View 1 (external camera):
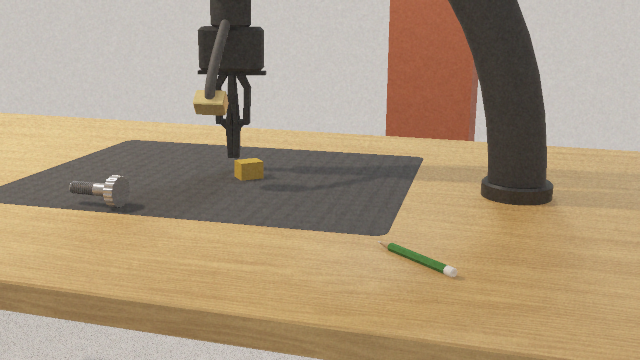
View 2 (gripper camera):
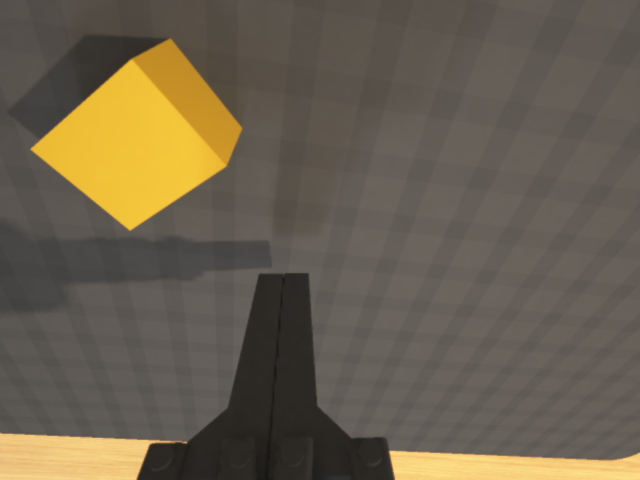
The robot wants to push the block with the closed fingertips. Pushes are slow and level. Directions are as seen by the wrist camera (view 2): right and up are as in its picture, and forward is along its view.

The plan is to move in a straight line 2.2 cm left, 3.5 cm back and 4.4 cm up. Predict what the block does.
It slides, and turns counterclockwise by about 50° (seen from above).

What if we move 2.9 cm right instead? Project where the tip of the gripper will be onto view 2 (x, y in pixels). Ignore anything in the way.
[373, 287]

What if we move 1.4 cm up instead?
[285, 244]

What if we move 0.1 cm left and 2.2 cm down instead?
[281, 356]

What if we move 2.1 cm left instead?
[220, 288]
